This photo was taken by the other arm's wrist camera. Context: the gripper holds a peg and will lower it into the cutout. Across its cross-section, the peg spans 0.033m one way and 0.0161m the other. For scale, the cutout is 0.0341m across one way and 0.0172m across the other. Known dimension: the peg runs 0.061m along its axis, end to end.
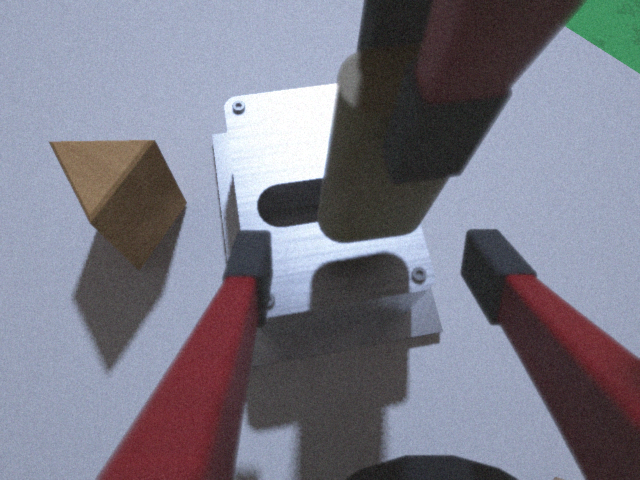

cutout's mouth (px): [305, 201]
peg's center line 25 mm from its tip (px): [386, 174]
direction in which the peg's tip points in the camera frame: [-0.07, 0.38, 0.92]
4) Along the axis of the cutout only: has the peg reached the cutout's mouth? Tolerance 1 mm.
no
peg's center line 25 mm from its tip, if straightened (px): [383, 175]
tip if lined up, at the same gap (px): [305, 176]
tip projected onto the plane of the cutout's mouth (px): [363, 237]
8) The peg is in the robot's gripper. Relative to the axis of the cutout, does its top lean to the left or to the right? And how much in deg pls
right, 1.5 deg
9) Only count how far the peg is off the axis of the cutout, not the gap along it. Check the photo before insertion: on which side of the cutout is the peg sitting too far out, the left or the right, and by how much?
The right, 21.9 mm
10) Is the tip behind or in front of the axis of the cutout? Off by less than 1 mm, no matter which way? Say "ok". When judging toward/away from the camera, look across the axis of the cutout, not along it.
in front
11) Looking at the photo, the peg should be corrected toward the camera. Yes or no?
No
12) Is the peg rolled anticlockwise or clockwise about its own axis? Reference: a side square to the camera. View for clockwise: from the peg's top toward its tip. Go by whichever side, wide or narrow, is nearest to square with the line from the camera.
anticlockwise
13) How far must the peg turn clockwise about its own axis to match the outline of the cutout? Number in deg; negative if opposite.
-0.6
